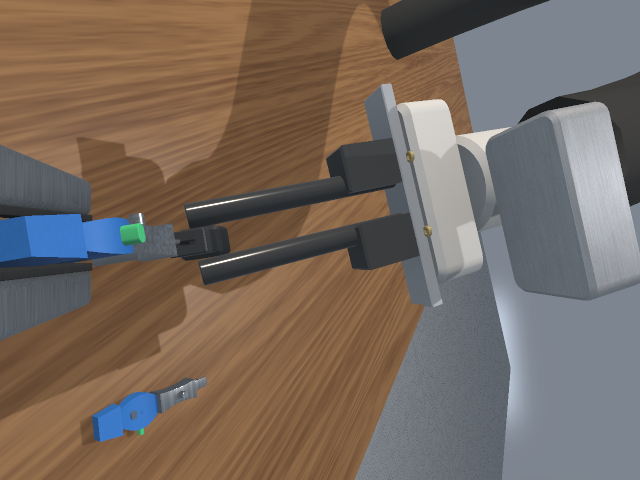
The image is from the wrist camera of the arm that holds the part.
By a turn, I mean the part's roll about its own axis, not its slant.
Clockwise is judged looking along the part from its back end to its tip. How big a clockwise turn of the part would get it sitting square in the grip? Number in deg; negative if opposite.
+9
